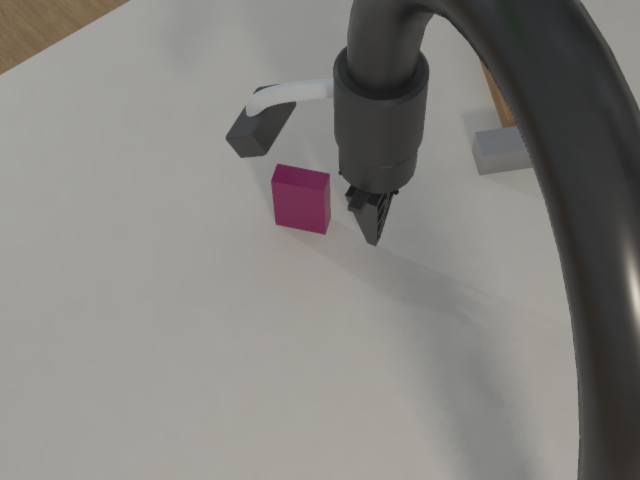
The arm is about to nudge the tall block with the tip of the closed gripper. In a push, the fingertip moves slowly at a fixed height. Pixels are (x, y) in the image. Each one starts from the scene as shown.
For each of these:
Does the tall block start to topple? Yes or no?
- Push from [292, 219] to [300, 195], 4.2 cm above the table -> Yes
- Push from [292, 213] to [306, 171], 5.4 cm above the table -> Yes
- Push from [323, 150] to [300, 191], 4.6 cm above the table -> Yes
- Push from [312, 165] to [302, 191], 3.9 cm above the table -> Yes
